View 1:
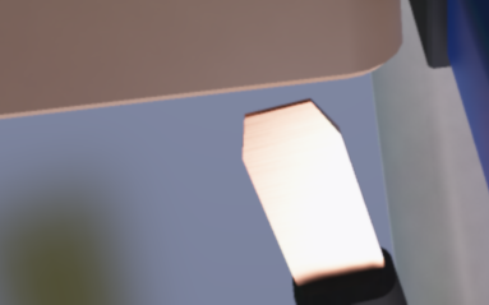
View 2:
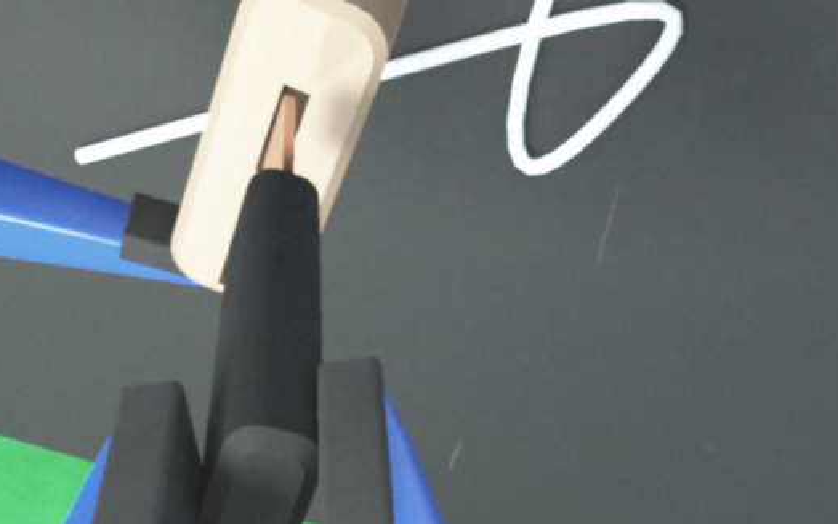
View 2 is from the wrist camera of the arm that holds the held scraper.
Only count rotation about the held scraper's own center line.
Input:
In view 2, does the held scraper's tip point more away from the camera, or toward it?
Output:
Away
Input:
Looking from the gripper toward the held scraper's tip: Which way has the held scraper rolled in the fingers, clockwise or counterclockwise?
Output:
Clockwise
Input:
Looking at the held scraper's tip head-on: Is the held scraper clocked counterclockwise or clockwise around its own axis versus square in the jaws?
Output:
Counterclockwise
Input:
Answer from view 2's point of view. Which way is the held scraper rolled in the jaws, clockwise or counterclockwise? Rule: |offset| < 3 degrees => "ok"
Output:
Clockwise
